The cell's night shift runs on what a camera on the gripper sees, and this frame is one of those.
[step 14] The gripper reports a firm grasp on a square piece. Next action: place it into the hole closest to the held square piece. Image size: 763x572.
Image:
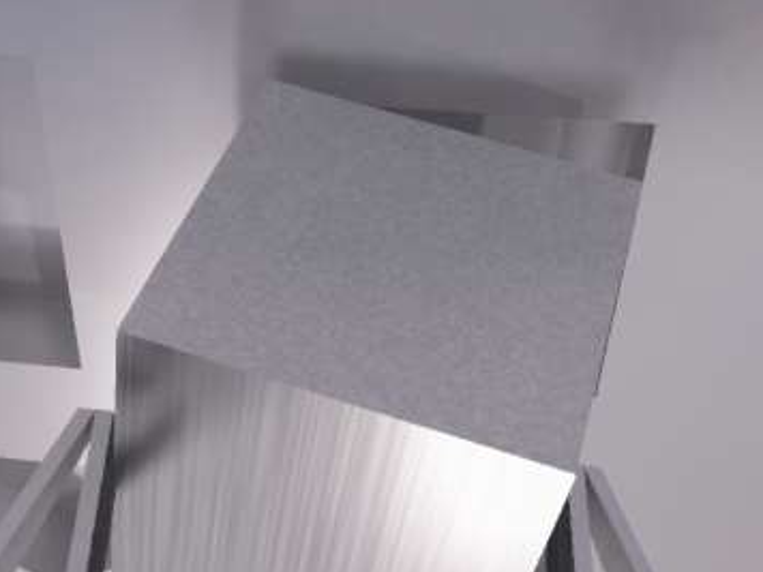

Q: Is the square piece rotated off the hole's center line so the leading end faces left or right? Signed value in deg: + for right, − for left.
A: 10
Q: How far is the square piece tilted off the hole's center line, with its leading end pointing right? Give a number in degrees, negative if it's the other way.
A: 10
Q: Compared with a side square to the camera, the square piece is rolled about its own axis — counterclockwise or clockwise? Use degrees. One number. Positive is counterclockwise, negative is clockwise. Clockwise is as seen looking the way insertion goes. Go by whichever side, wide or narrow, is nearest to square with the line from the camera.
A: 6
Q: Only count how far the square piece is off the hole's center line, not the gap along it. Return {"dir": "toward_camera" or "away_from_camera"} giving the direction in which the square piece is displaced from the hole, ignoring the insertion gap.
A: {"dir": "toward_camera"}
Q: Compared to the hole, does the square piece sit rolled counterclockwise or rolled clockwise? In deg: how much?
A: clockwise, 7 degrees
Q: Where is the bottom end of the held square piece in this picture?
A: (415, 271)
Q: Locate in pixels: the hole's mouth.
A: (448, 259)
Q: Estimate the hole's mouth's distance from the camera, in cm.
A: 15.4 cm
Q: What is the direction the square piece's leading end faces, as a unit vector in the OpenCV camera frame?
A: [0.33, -0.68, 0.65]
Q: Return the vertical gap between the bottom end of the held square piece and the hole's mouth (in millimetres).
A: 5.3 mm
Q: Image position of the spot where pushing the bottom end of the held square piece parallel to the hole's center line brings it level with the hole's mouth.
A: (419, 242)
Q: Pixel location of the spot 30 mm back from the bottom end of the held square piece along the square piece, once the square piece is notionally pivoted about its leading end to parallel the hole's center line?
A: (392, 468)
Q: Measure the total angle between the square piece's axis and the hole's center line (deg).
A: 10 degrees
